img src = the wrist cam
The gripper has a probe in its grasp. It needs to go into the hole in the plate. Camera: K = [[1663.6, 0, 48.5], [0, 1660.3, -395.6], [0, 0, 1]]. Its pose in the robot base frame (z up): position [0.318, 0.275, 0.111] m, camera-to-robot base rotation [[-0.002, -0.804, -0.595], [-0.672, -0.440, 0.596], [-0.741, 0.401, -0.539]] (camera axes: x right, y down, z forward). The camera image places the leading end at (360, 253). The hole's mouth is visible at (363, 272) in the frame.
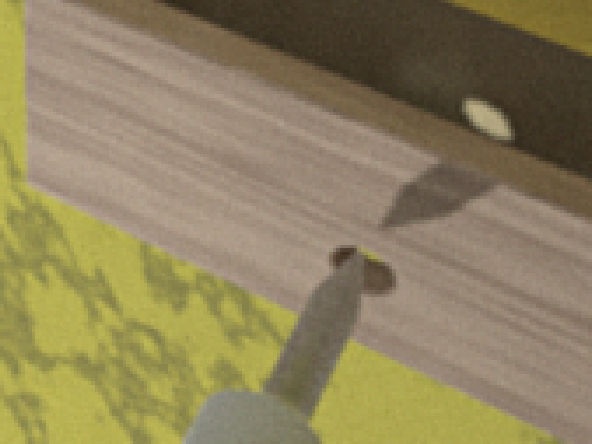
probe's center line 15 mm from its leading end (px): (295, 386)
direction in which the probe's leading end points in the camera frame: [0.48, -0.37, 0.79]
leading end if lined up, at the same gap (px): (355, 292)
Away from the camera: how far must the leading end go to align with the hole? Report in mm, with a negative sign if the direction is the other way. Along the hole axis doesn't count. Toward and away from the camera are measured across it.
5.6
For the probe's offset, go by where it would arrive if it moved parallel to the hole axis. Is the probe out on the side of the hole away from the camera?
No
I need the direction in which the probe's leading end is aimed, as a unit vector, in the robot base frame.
[-0.17, 0.31, -0.93]
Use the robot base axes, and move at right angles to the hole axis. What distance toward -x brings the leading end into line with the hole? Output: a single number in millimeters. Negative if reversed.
5.7
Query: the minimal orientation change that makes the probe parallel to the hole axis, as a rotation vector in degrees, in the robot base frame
[1, -9, -3]
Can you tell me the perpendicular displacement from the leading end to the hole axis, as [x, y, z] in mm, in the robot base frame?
[-5.7, -0.1, -0.1]
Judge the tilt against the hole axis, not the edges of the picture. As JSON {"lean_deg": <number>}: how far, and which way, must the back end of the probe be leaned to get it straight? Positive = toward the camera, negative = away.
{"lean_deg": -10}
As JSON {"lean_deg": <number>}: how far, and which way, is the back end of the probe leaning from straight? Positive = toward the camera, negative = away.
{"lean_deg": 10}
